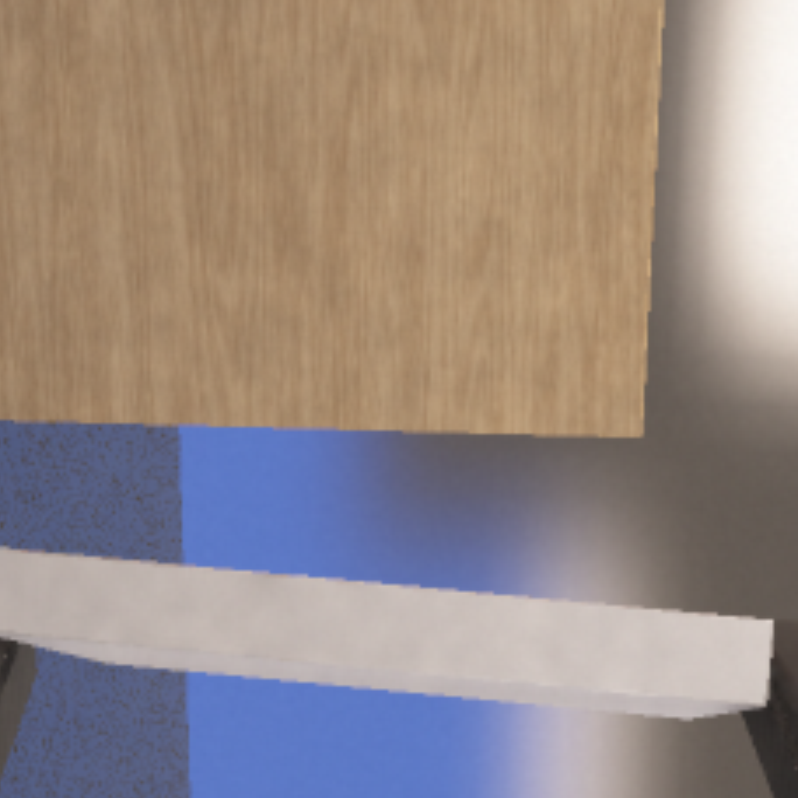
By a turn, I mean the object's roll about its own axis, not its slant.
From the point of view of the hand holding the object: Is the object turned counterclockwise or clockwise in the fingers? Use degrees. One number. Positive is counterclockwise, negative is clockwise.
-5
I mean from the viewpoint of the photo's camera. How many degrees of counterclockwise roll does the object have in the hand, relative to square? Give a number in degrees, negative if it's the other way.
-5
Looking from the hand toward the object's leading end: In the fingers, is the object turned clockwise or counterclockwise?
Clockwise
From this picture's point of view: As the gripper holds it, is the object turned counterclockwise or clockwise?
Clockwise
